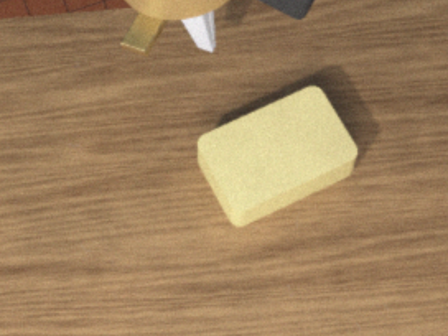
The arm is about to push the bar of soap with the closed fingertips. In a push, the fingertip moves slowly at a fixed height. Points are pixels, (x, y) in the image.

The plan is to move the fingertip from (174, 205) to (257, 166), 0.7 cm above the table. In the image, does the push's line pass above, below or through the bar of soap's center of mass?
Through it

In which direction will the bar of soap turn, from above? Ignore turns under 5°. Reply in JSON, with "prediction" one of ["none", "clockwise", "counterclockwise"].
{"prediction": "none"}
